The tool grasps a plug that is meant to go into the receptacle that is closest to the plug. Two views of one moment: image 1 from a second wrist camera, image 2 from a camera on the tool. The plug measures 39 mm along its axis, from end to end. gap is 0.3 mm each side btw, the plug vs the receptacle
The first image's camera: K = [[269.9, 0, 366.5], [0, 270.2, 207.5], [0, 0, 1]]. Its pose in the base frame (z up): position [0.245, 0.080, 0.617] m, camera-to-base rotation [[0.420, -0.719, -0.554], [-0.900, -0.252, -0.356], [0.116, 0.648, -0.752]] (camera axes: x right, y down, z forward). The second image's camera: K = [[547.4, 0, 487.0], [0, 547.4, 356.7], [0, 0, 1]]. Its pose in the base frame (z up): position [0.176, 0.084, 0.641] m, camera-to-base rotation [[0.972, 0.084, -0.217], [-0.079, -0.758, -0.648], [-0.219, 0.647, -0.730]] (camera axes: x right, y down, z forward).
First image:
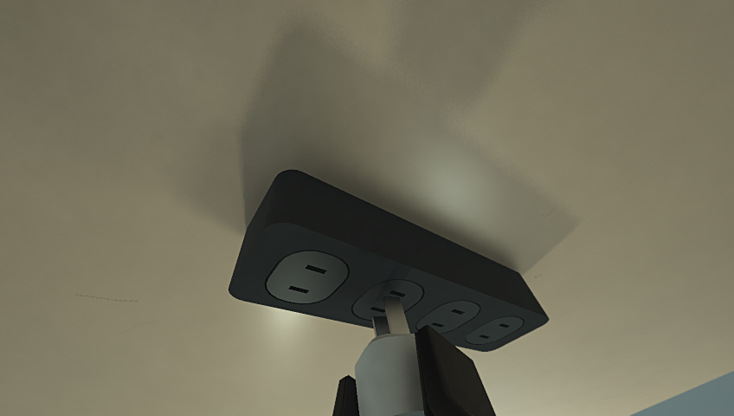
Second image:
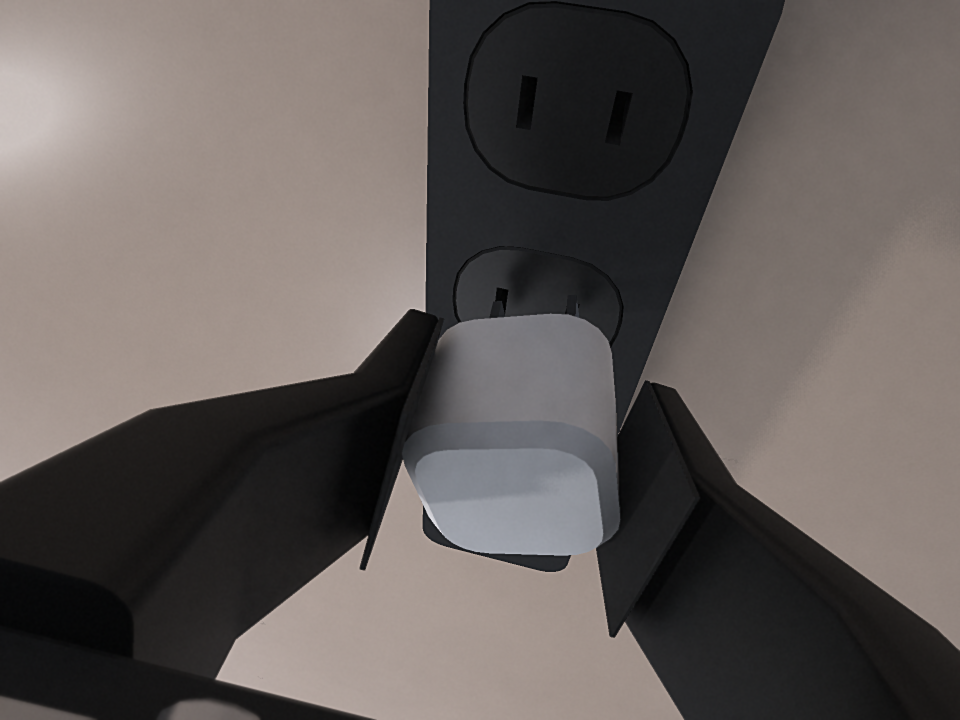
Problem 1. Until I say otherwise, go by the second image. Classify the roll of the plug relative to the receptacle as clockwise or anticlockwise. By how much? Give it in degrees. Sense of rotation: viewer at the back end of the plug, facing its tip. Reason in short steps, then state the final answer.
Across its tip, its midline runs from (496, 314) to (578, 308)
Matched to the receptacle, that would run from (496, 305) to (577, 318)
So it's rolled about 17° anticlockwise
Final answer: Anticlockwise, 17°
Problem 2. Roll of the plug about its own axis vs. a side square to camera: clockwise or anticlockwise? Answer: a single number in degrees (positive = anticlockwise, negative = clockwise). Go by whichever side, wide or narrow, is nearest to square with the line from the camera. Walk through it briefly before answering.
Across its tip, its midline runs from (496, 314) to (578, 308)
Square to the camera, that would run from (496, 306) to (578, 316)
So it's rolled about 14° anticlockwise
Final answer: +14
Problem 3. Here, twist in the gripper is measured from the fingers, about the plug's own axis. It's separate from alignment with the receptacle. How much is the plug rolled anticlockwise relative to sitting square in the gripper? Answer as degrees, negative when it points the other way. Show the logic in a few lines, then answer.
Across its tip, its midline runs from (496, 314) to (578, 308)
Square in the fingers, that would run from (497, 299) to (575, 323)
So it's rolled about 27° anticlockwise
Final answer: +27
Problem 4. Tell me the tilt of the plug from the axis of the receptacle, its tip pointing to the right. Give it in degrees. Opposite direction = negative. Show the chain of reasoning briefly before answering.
Tip at (536, 311)
30 mm back along its center line: (519, 447)
If it were straight, that would be at (502, 444)
The difference has a component of 17.0 px to the right
At about 7.59 px/mm, that's 17.0 / 7.59 = 2.2 mm
Its back end leans asin(2.2 / 30) = 4° that way, so its tip points to the left
Final answer: -4
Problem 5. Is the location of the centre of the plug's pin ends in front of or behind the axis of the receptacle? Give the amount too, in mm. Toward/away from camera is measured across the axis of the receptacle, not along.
In front, 2.3 mm
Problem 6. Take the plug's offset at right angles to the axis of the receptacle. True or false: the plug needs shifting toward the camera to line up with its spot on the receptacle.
False
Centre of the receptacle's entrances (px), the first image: (387, 302)
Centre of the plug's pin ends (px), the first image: (385, 307)
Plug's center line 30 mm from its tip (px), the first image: (406, 397)
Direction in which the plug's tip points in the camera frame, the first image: [-0.16, -0.60, 0.79]
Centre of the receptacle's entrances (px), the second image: (535, 311)
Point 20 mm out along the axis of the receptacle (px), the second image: (514, 387)
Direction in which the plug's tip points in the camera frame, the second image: [0.15, -0.66, 0.74]
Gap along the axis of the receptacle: 3.0 mm
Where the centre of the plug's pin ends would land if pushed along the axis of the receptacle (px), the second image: (539, 301)
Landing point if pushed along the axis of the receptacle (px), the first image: (383, 300)
